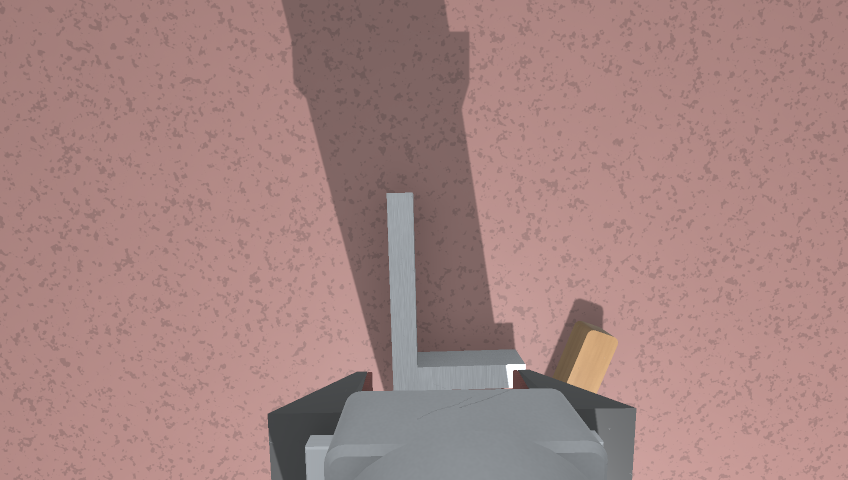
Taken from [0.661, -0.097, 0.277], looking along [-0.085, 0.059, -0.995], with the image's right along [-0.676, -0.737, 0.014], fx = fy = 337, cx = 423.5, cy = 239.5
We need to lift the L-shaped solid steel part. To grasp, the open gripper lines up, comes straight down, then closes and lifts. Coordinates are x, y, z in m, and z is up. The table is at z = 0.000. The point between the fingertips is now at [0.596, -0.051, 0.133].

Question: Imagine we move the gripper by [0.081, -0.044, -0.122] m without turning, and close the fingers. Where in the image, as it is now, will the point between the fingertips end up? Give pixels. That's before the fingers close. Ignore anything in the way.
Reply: [403, 191]

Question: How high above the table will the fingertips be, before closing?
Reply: 0.011 m

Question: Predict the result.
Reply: It swings in the fingers, since they grip too far from its center of mass.
